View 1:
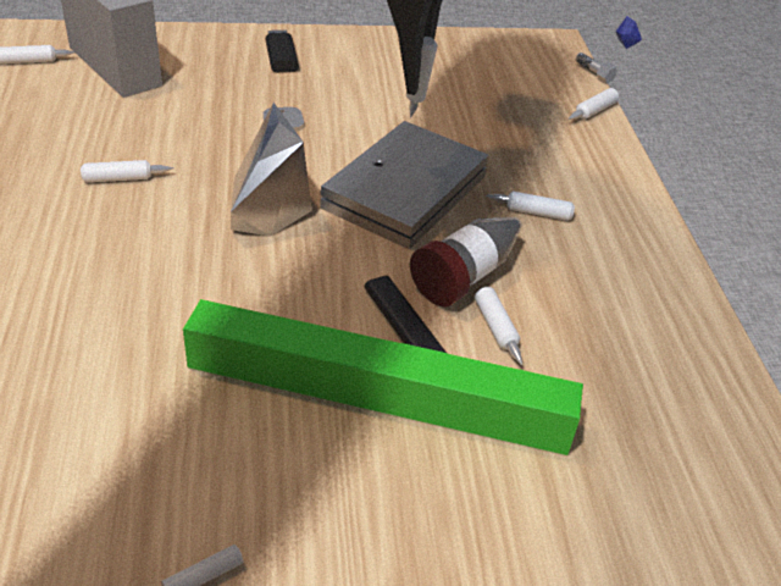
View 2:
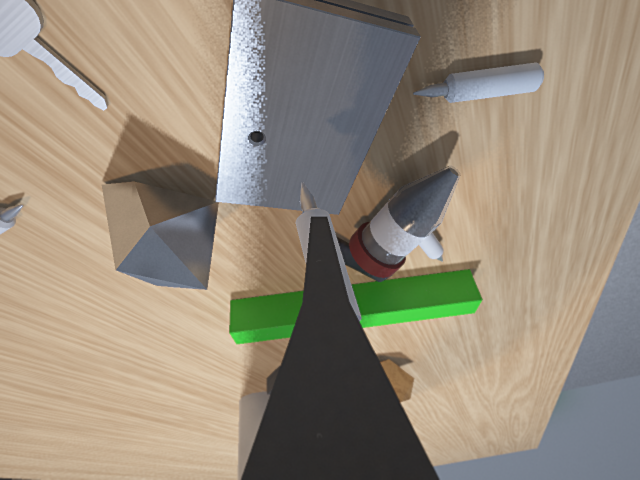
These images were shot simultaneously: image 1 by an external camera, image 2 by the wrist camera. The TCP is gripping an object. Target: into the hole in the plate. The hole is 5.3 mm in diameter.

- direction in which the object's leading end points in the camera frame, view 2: [-0.24, -0.84, 0.50]
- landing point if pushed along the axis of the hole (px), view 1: [406, 164]
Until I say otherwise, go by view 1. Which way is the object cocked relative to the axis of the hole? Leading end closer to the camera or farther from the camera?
farther
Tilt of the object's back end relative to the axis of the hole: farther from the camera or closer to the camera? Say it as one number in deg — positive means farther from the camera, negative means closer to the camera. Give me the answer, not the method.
-9
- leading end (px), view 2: [302, 182]
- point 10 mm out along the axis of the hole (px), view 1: [379, 148]
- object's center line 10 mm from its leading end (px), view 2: [308, 206]
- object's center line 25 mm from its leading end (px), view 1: [418, 81]
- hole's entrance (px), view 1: [378, 163]
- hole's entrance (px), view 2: [257, 138]
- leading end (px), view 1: [410, 117]
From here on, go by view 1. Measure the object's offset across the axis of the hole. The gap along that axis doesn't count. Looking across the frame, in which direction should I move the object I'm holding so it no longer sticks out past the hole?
To the left.
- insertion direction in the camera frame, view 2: [-0.11, -0.78, 0.61]
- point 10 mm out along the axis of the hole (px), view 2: [257, 154]
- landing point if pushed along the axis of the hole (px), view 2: [295, 125]
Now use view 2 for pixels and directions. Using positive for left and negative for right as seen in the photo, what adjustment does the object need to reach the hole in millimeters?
+15.2 mm
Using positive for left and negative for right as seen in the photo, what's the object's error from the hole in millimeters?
-15.2 mm
